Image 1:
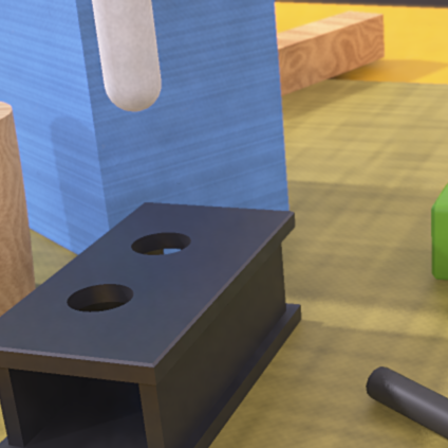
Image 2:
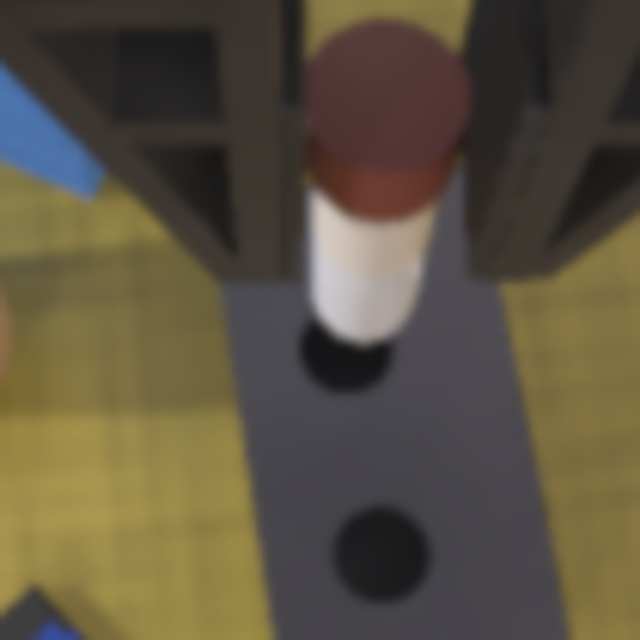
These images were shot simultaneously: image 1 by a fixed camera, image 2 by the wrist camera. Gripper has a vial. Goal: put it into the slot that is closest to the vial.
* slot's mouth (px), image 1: (161, 243)
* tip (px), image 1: (136, 110)
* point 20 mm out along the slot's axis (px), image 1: (148, 142)
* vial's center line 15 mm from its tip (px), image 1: (125, 25)
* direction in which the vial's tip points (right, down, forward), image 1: [0.06, 0.90, 0.44]
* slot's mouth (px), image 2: (346, 348)
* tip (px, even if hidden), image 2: (362, 304)
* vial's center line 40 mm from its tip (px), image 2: (381, 139)
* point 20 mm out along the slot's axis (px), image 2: (352, 295)
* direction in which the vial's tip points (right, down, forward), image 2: [0.01, 0.38, 0.92]
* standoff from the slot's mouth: 27.0 mm
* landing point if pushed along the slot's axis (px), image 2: (353, 374)
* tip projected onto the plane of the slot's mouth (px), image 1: (154, 250)
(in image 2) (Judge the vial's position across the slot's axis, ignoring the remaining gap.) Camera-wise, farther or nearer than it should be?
Nearer
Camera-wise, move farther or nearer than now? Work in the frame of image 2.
Farther
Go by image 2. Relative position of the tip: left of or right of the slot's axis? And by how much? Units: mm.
right, 1.1 mm
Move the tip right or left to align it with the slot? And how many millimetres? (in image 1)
right, 1.4 mm
